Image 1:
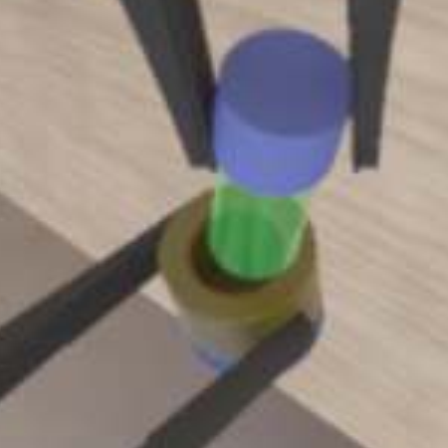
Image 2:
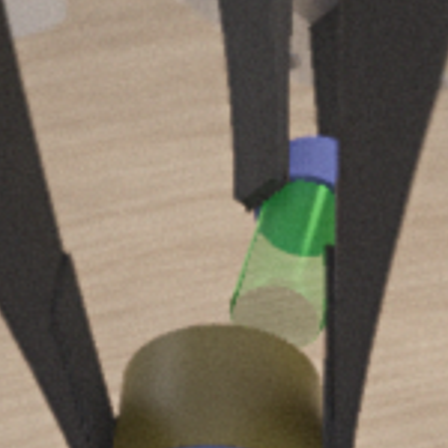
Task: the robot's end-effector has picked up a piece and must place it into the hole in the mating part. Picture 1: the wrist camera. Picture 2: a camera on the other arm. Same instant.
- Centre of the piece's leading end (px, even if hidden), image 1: [253, 241]
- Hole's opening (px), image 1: [236, 248]
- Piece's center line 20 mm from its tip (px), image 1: [267, 175]
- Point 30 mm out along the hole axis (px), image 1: [211, 153]
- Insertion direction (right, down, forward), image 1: [0.01, 0.34, 0.94]
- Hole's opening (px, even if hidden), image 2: [221, 388]
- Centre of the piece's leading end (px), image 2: [275, 319]
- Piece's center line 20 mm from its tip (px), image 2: [296, 243]
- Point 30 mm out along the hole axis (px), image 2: [232, 241]
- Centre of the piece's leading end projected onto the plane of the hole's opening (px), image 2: [273, 386]
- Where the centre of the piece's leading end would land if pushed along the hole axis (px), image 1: [261, 276]
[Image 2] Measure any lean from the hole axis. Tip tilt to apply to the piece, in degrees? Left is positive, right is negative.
-9°
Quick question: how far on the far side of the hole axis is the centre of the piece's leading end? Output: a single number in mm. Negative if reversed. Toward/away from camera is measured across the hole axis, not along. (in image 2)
-0.8
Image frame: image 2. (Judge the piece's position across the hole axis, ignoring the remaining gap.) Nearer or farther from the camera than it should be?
nearer
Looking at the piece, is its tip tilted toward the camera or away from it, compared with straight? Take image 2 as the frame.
toward
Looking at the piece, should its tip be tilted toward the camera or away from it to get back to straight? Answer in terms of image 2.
away
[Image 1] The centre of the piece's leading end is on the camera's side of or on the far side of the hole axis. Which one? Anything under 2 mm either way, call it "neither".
Camera's side
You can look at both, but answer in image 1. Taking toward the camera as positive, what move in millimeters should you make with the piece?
-6.4 mm
